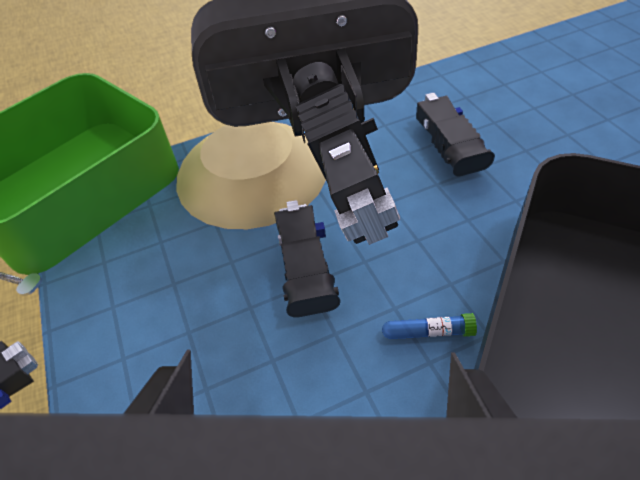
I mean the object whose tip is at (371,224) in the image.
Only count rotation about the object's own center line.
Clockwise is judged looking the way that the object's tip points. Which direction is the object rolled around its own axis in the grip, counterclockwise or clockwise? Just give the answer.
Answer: Clockwise

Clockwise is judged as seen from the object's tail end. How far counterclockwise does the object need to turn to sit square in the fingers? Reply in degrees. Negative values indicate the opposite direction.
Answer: 17

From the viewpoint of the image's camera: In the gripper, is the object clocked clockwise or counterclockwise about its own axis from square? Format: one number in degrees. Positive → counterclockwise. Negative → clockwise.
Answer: 17

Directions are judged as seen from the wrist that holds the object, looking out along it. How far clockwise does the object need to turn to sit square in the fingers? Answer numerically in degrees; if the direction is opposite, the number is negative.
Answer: -17
